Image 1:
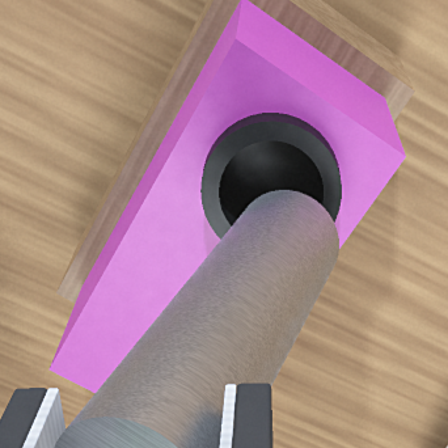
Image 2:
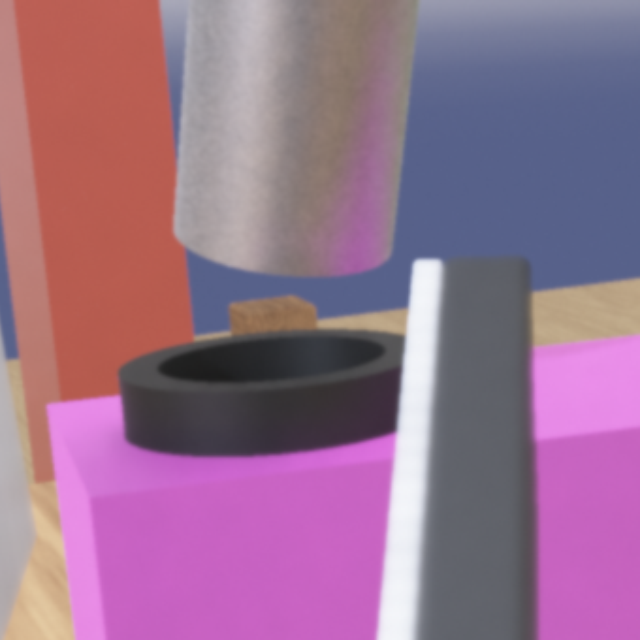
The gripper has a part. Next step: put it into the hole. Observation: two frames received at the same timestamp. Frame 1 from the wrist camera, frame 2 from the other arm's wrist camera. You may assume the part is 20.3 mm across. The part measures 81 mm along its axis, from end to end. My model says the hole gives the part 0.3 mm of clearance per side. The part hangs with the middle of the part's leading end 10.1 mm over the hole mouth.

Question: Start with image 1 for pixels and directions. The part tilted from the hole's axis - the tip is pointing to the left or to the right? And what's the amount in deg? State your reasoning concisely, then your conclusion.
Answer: Tip at (288, 242)
50 mm back along its center line: (206, 365)
If it were straight, that would be at (291, 373)
The difference has a component of 85.3 px to the left
At about 6.62 px/mm, that's 85.3 / 6.62 = 12.9 mm
Its back end leans asin(12.9 / 50) = 15° that way, so its tip points to the right
Final answer: Right, 15°
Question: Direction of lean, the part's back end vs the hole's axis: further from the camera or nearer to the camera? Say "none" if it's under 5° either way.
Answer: none
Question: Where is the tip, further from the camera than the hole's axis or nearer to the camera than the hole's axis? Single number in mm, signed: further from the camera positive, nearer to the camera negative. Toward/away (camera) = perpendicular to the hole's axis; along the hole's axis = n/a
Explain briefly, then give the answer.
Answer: Image 1: tip at (288, 242), hole at (271, 194)
Image 2: tip at (283, 238), hole at (272, 358)
Let g be the gap along the axis, d the offset away from image 1's camera, and s the offset to the right in image 1
s ≈ 3.2 mm
In image 1 it looks 8.8 mm out along the axis: 0.34 g + 0.94 d - 0.02 s = 8.8
In image 2 it looks 11.1 mm out along the axis: 0.98 g + 0.13 d + 0.14 s = 11.1
Solving: g = 10.1 mm, d = 5.8 mm
Final answer: 5.8
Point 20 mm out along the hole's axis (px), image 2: (251, 139)
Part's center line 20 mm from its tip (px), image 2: (302, 27)
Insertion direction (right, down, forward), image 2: [0.06, 0.96, 0.26]
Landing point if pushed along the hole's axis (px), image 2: (293, 344)
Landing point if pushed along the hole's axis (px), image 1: (287, 222)
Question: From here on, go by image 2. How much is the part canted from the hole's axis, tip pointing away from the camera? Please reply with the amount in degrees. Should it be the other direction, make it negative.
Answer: 11
